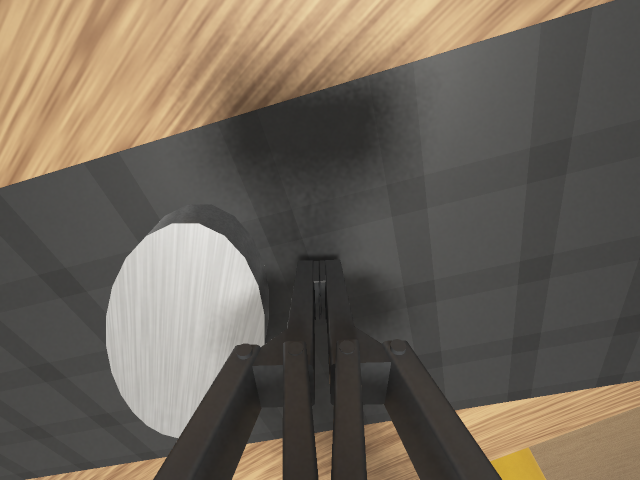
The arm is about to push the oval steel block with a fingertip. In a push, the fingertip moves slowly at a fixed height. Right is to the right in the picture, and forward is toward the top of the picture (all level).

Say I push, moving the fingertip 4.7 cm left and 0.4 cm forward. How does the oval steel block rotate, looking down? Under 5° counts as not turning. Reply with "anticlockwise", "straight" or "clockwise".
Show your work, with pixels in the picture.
The push goes from (319, 279) to (215, 274).
In the picture, it goes mostly left.
The center of mass is at (191, 345).
The push's line passes above the center of mass.
Pushing left, above the center of mass, turns it counterclockwise.
Answer: anticlockwise

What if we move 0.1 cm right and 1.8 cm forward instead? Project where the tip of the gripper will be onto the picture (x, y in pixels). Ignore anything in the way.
(321, 247)
